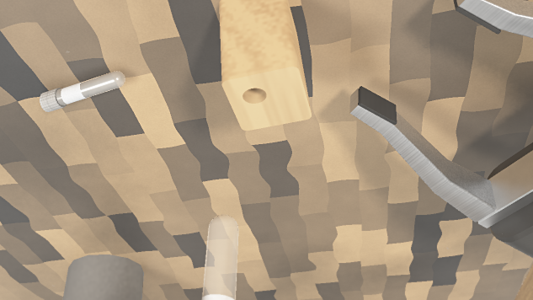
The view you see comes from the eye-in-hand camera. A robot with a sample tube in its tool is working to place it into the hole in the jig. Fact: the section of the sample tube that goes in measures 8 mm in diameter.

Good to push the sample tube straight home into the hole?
Not yet. Swing the sample tube's tail end 5.2° right, pivoting on its leading end. Shift the sample tube 11.6 mm right and 19.2 mm away from the camera. Then push it straight in.
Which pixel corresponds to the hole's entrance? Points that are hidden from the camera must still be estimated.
[254, 96]
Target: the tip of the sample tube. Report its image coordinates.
[224, 216]
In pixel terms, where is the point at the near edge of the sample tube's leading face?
[224, 212]
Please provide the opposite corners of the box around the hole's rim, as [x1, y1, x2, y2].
[242, 88, 266, 103]
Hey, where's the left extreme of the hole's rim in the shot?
[242, 96]
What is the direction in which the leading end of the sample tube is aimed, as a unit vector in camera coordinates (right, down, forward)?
[0.09, -0.71, 0.69]
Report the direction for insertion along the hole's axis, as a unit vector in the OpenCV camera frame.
[0.00, -0.72, 0.69]
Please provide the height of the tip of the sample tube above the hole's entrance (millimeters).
57.0 mm
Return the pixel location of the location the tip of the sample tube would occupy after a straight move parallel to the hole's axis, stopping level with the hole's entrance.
[219, 62]
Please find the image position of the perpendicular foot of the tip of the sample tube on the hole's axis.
[268, 245]
